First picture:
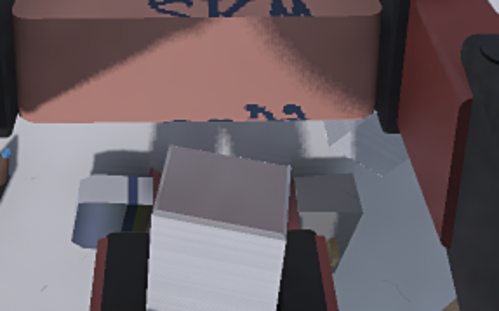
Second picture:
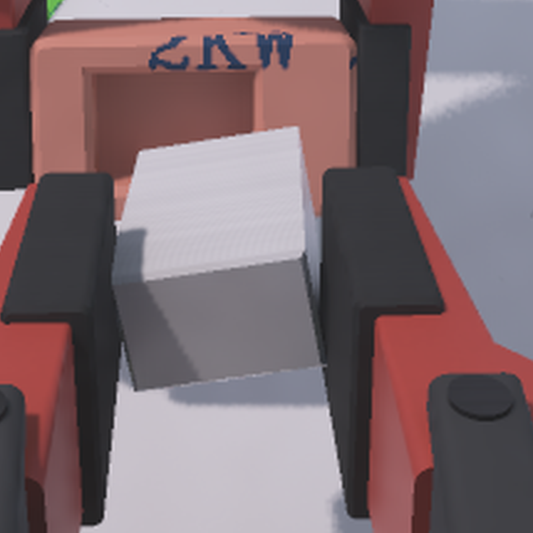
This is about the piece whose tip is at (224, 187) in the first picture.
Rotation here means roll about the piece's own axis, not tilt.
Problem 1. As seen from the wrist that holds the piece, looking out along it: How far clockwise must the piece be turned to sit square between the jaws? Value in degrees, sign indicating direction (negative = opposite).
10.2

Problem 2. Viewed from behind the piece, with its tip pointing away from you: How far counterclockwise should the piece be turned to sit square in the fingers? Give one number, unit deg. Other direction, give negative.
-10.2

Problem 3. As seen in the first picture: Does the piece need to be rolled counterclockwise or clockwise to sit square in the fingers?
Counterclockwise

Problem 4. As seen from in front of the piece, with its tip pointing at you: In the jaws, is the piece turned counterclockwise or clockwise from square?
Clockwise
